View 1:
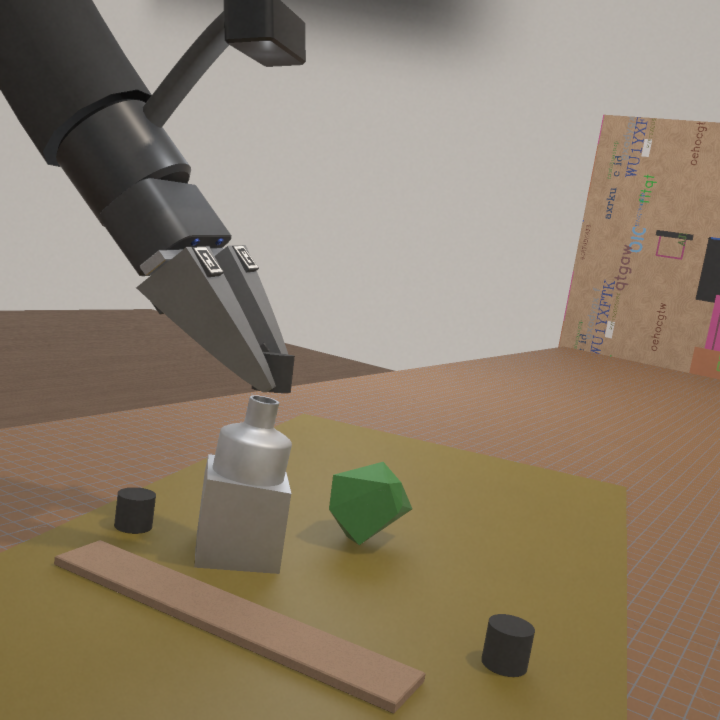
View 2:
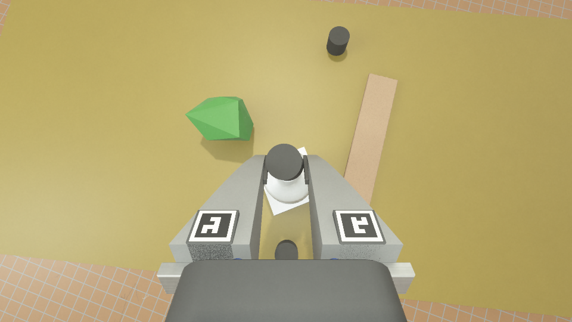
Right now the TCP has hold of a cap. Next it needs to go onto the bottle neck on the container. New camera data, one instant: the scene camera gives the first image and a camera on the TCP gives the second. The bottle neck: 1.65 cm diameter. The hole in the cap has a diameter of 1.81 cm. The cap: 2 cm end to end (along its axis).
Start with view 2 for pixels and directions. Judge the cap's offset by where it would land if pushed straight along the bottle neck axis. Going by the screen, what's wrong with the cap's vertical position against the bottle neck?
It's high

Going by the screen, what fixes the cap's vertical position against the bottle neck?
Bring it lower

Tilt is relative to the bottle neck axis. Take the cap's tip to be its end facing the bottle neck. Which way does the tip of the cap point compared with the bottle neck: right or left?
Right

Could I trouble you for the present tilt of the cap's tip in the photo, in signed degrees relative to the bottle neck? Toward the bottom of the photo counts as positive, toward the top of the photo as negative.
-8°

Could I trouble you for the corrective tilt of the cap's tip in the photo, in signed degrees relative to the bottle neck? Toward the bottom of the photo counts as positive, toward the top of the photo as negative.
+8°

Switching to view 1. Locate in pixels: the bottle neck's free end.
(264, 399)

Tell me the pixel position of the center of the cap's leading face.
(271, 390)

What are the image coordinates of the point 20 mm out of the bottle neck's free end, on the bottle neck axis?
(272, 364)

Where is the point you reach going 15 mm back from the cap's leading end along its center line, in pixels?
(274, 363)

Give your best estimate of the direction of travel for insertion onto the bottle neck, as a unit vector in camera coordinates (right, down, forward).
[-0.23, 0.96, 0.14]

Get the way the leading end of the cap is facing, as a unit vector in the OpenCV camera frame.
[-0.11, 0.99, 0.05]

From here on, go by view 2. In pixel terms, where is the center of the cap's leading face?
(287, 164)

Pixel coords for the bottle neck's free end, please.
(287, 170)

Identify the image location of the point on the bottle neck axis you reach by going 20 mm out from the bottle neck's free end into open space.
(285, 163)

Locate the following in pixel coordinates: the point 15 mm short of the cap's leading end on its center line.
(284, 162)

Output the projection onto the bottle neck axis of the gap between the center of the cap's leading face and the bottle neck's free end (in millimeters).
6

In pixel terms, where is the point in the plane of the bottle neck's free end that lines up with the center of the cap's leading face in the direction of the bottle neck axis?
(287, 166)

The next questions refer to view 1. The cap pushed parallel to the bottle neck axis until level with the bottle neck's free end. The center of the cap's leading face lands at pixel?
(268, 401)

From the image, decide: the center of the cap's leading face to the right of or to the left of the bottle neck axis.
Right

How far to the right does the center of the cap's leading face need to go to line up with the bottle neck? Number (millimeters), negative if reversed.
-2
